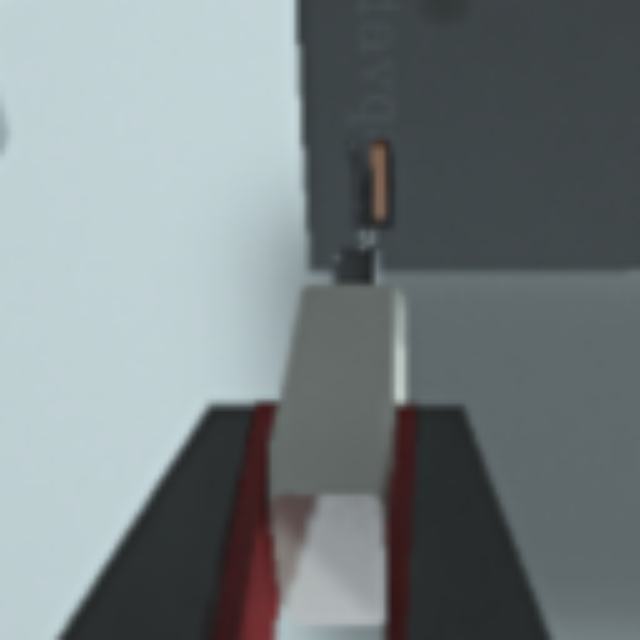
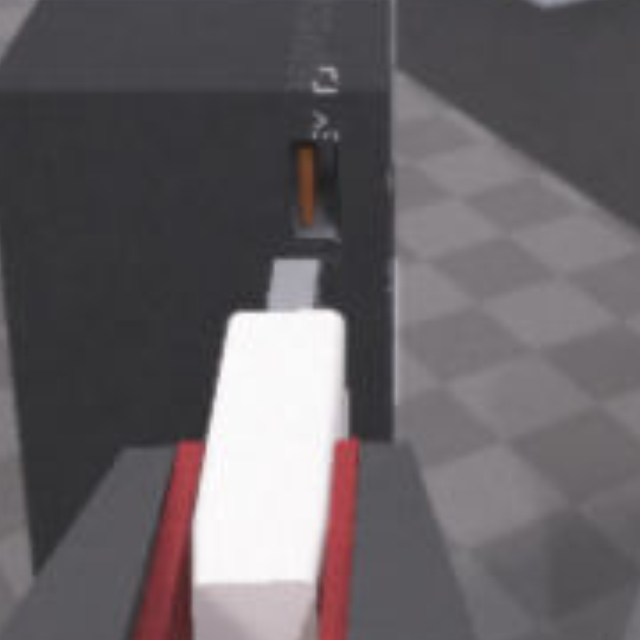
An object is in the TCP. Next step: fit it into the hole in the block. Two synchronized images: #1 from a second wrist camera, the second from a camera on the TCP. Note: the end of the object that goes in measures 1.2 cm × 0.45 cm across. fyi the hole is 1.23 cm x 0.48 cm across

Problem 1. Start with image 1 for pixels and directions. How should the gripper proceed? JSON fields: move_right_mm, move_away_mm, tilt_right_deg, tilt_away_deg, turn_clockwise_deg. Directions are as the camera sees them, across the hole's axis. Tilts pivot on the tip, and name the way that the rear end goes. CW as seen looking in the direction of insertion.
{"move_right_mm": 0.0, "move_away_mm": 0.1, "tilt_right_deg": 0, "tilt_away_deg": 2, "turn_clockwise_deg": 0}
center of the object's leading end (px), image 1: (360, 294)
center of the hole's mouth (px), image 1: (372, 185)
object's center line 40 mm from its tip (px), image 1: (334, 519)
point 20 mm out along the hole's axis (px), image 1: (362, 267)
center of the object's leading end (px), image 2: (298, 310)
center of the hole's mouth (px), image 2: (314, 190)
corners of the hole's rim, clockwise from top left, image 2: (291, 142), (334, 141), (336, 237), (294, 238)
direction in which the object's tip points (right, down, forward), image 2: [-0.08, -0.41, 0.91]
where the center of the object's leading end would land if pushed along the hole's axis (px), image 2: (313, 191)
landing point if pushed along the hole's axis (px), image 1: (372, 184)
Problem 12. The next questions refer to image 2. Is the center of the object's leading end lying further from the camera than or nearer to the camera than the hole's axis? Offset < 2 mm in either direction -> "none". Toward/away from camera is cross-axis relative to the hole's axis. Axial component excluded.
none
